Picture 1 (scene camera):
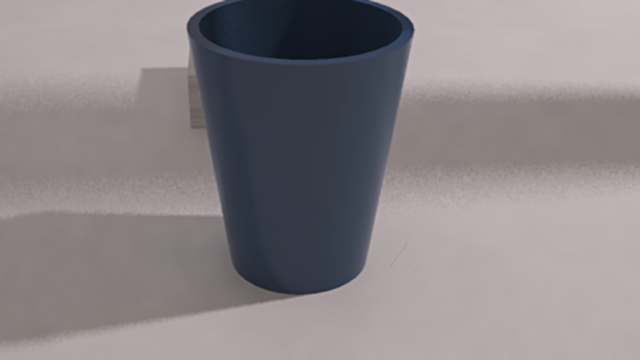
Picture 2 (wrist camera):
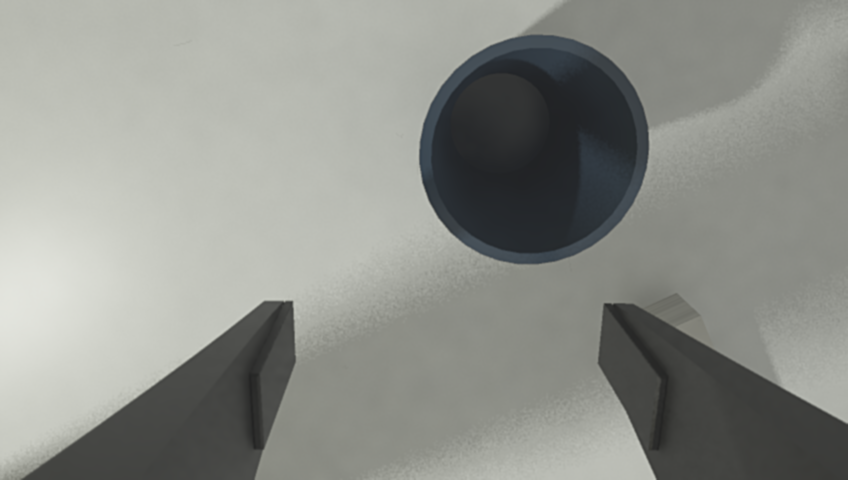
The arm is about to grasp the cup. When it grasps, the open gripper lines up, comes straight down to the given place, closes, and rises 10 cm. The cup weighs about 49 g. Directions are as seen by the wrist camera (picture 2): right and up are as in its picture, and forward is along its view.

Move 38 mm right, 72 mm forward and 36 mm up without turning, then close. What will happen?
A finger hits the cup on the way in.

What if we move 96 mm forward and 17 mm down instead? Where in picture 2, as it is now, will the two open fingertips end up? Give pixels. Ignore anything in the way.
[342, 340] and [535, 341]

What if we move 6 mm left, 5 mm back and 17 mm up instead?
[265, 265] and [580, 267]

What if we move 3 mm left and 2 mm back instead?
[281, 332] and [589, 334]

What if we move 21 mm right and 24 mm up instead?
[379, 233] and [683, 236]
